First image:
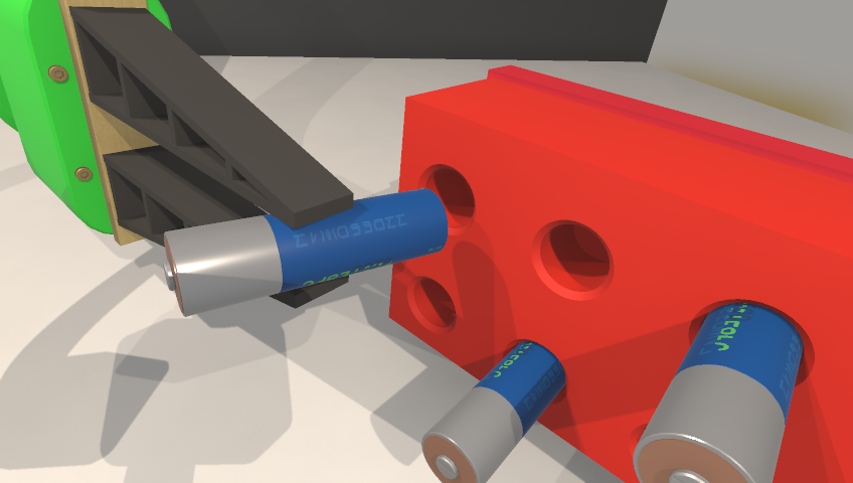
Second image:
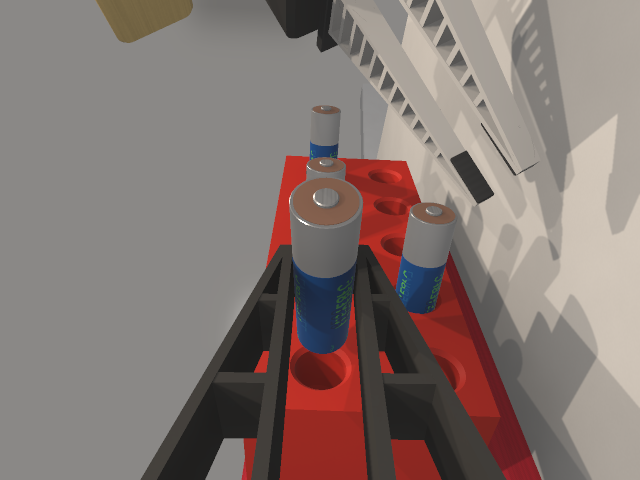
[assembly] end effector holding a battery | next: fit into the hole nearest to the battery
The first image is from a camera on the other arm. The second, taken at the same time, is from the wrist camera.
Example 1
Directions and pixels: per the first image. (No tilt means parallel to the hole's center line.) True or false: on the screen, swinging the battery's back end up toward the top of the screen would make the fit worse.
True
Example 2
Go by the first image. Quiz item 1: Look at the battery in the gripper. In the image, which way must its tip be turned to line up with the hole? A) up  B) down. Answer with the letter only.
A
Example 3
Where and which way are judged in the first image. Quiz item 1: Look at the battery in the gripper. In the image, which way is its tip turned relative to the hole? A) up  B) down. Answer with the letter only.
B
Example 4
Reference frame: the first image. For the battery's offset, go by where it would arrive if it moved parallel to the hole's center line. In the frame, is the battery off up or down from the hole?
down
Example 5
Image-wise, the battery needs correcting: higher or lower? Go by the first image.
Higher
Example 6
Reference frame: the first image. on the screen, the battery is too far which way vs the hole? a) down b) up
a
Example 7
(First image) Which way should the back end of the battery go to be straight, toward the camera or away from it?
Toward the camera, by 11°.
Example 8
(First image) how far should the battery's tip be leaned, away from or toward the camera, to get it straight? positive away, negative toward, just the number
+11°
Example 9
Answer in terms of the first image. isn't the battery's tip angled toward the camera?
yes
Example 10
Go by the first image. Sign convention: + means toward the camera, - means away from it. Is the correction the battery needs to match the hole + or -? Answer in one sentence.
The correction is -.
